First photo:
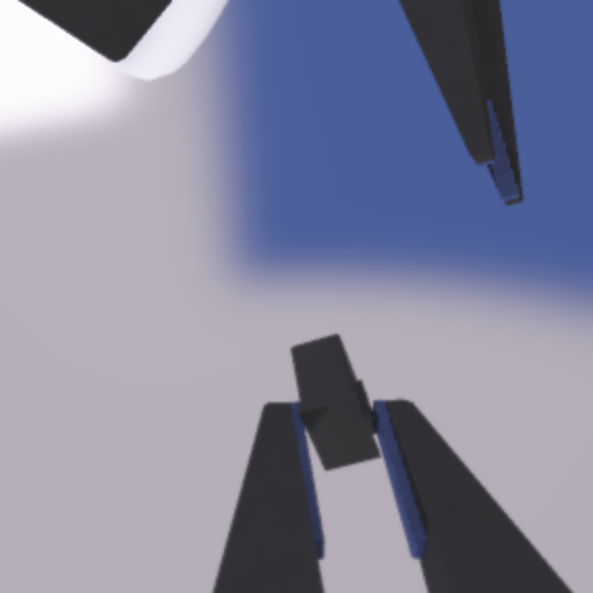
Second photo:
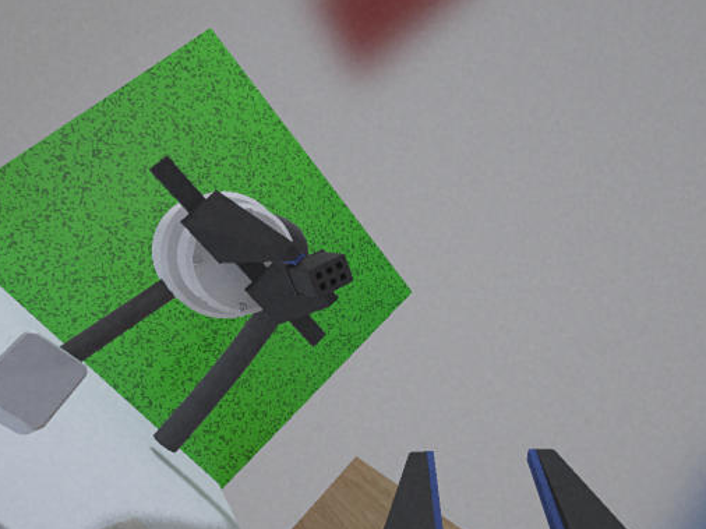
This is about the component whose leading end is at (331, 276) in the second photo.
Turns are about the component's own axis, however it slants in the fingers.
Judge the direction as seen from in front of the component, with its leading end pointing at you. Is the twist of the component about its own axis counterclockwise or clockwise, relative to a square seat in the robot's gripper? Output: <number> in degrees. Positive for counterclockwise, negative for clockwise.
-19
